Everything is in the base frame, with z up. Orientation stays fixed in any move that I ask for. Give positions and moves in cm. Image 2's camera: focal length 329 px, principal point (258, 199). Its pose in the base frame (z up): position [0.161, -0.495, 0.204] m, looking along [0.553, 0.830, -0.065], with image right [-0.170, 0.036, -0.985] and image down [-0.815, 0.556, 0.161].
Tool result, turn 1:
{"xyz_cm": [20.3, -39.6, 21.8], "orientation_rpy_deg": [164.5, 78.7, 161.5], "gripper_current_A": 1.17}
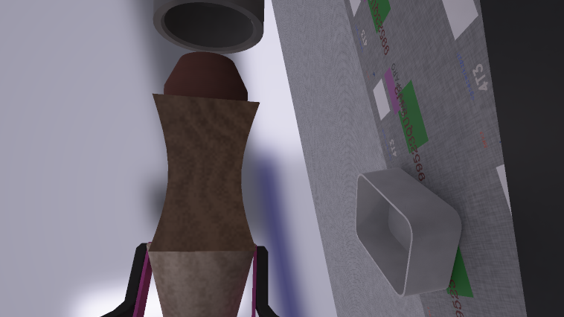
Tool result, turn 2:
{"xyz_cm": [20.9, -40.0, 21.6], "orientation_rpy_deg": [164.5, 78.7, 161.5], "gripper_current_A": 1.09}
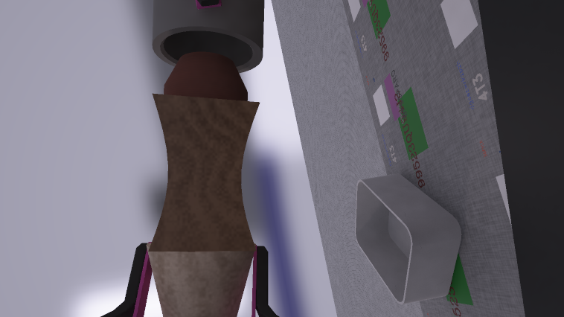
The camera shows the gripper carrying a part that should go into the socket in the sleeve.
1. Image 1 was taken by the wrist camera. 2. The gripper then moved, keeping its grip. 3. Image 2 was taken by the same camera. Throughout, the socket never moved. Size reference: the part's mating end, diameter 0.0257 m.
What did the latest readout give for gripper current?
1.09 A
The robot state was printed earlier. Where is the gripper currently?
[20.9, -40.0, 21.6]
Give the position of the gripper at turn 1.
[20.3, -39.6, 21.8]
